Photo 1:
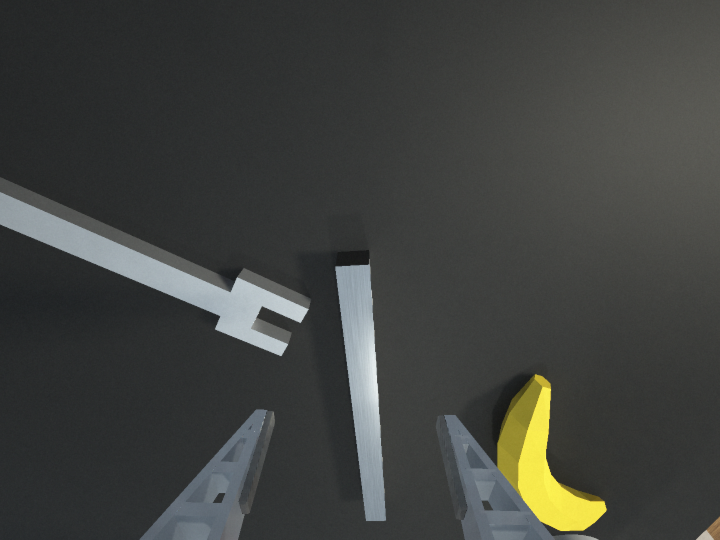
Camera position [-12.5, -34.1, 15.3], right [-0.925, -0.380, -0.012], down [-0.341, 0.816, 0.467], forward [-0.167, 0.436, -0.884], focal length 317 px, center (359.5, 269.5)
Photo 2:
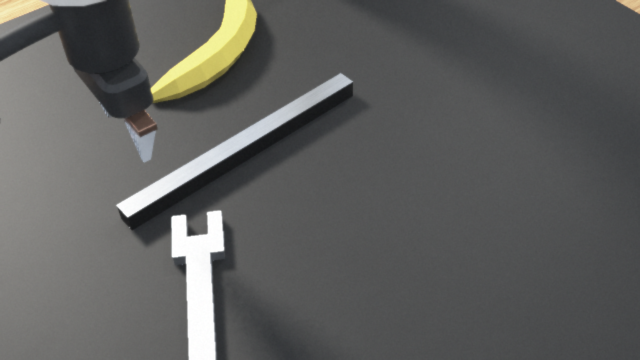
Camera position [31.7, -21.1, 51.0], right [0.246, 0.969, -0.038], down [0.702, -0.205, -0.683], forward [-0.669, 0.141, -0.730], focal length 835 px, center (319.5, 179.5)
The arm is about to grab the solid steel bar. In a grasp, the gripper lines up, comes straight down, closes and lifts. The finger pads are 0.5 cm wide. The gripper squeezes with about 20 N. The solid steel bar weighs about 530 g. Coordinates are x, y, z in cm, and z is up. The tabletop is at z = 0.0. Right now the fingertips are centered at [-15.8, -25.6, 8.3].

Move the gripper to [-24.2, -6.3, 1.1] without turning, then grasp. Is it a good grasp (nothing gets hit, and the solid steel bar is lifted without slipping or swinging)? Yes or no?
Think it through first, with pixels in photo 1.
Open fingertips: [332, 508] and [396, 509]
Their height above the table: 1.1 cm
Way in: clear.
The fingers overlap it by 0.6 cm from their tips.
Width at the pads: 1.6 cm
Once gripped, the pads press on it head-on.
Weight: about 530 g
Center of mass: [367, 416], 11.4 cm horizontally from the middle of where it's gripped
That's more twist than the pads can resist.
Answer: No

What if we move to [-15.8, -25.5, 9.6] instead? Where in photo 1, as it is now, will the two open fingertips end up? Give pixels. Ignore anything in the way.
[263, 455] and [443, 460]

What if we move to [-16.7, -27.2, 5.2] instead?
[327, 328] and [461, 331]

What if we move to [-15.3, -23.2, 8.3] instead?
[245, 452] and [393, 456]

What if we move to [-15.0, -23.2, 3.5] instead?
[272, 354] and [379, 357]

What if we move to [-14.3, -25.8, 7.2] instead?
[243, 372] and [395, 377]

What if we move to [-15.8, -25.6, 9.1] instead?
[268, 437] and [441, 442]

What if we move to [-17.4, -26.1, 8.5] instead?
[327, 422] and [489, 427]

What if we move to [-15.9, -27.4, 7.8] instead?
[297, 366] and [463, 370]
